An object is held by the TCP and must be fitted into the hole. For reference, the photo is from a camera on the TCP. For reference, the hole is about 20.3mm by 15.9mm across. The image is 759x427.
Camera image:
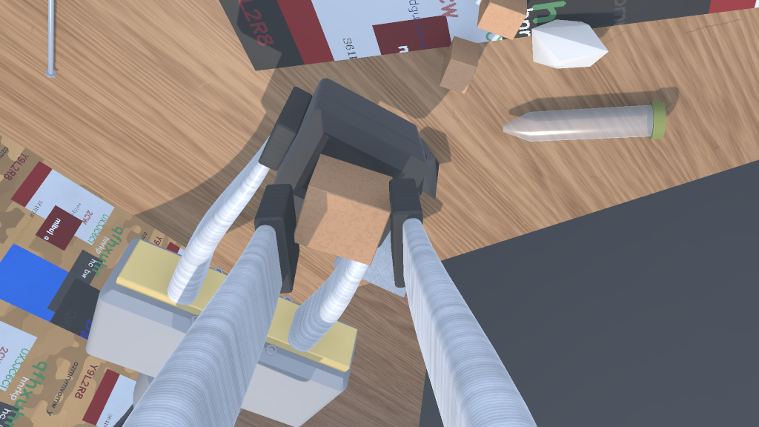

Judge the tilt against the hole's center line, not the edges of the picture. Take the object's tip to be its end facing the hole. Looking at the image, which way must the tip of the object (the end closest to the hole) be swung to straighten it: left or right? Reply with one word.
left
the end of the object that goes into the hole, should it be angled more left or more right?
left
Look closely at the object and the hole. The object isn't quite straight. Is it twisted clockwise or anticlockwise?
anticlockwise
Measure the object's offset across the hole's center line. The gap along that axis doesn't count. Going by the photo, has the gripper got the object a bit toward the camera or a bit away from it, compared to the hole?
A bit away from the camera, 1 mm.
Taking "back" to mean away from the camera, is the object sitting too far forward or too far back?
too far back
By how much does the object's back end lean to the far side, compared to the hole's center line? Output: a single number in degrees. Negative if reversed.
-1.4
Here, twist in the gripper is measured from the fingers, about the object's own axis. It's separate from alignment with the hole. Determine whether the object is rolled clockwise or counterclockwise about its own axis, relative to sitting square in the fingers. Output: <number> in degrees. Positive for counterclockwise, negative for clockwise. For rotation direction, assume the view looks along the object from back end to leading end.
-20.4
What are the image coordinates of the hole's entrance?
(348, 183)
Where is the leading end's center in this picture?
(348, 190)
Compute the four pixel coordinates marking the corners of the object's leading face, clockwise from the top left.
(320, 153), (392, 176), (374, 225), (305, 203)
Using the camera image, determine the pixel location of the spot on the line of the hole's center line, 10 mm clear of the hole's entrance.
(347, 199)
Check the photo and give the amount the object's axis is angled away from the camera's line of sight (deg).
24.0°
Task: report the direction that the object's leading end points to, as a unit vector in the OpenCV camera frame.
[0.03, -0.44, 0.90]
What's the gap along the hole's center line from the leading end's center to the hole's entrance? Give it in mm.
2 mm
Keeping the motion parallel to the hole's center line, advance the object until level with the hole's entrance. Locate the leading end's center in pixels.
(348, 186)
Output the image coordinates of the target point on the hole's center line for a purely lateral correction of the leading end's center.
(348, 187)
